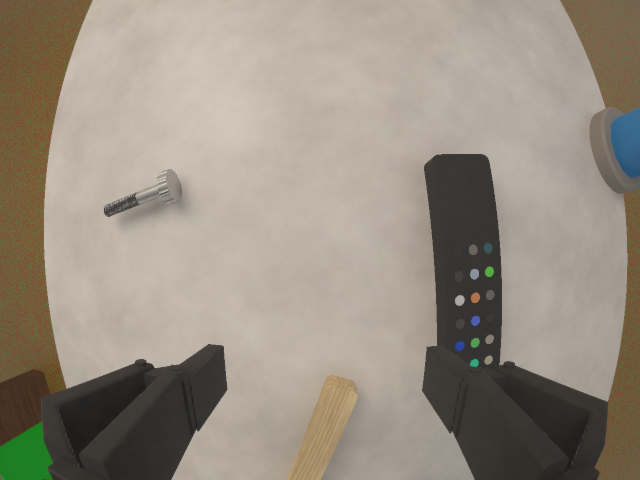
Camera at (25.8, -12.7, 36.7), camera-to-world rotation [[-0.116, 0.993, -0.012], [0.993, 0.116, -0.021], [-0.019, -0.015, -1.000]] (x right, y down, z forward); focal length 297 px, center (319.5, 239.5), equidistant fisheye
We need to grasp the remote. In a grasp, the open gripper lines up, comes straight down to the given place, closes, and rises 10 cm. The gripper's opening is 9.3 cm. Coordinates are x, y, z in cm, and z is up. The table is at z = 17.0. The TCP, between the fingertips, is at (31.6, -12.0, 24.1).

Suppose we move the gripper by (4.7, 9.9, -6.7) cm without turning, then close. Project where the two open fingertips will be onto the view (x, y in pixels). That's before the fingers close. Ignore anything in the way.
(388, 404) and (497, 389)

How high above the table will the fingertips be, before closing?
0.4 cm

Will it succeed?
No

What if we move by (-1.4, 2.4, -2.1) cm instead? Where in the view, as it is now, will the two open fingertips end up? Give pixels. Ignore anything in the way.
(284, 336) and (457, 331)

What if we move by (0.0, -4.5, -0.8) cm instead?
(153, 343) and (328, 357)

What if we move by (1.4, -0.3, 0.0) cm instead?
(220, 392) and (413, 395)

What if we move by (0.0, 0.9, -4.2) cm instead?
(262, 343) and (416, 342)

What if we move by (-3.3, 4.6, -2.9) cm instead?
(330, 303) and (488, 297)

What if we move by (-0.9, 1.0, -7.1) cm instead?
(273, 318) and (408, 317)

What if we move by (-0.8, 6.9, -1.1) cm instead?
(372, 363) and (527, 346)
